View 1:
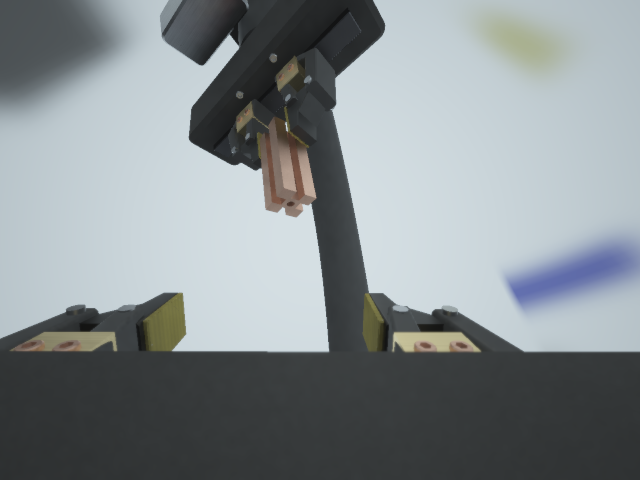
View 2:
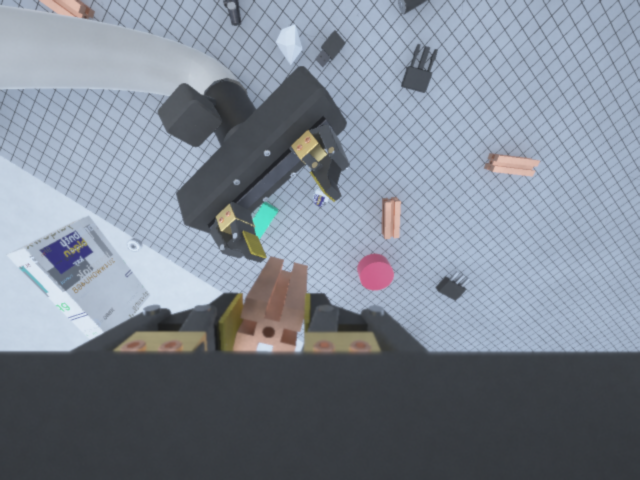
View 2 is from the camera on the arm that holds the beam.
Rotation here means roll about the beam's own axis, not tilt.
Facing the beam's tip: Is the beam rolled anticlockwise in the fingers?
yes
